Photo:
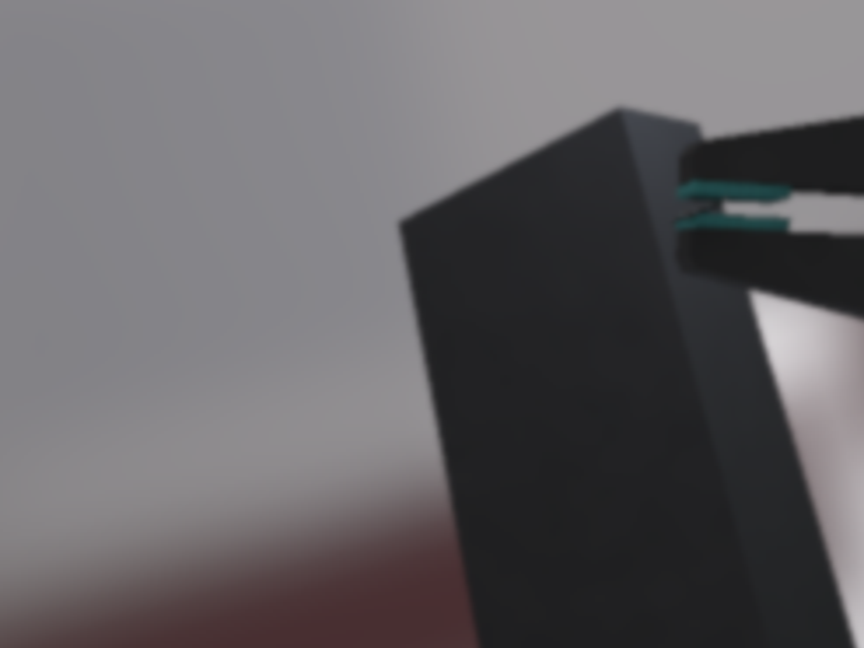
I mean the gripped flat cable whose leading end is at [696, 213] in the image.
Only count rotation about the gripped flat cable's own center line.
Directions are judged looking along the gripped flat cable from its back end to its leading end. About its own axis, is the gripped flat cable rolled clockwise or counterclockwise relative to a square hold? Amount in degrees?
Clockwise, 19°
